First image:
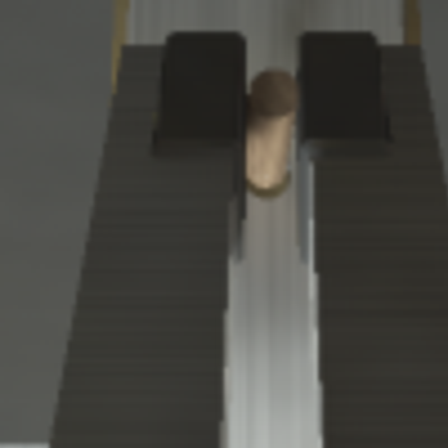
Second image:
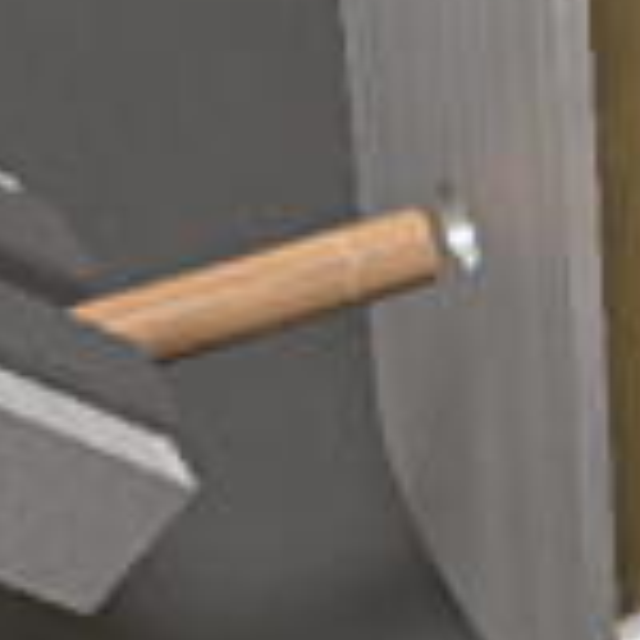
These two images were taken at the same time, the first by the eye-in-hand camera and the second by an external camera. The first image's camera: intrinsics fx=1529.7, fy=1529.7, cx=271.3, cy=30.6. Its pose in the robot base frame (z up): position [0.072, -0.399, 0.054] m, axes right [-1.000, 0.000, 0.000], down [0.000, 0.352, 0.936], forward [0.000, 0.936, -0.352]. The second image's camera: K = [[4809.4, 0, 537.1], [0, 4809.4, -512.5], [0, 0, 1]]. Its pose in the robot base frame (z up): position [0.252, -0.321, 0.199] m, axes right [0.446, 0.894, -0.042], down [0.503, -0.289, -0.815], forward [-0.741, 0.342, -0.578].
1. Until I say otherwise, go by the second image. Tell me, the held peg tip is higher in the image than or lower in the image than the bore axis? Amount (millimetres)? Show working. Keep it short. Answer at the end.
Leading end at (421, 245), bore at (456, 224)
Gap along the axis ≈ 2.2 mm
Pushed straight in, it lands at (458, 231)
Its miss has a component of 7.7 px down in the image
Scale that way ≈ 18.24 px/mm
Offset = 7.7 / 18.24 = 0.4 mm
Answer: lower, 0.4 mm
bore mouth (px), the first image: (266, 176)
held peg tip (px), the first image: (265, 166)
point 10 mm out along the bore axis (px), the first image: (266, 149)
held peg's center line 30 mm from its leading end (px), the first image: (273, 94)
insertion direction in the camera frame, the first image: [0.00, 0.35, 0.94]
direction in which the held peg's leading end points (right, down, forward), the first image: [-0.03, 0.28, 0.96]
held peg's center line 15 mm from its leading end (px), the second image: (168, 321)
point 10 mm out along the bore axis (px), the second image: (292, 286)
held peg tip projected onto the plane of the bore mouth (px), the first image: (265, 172)
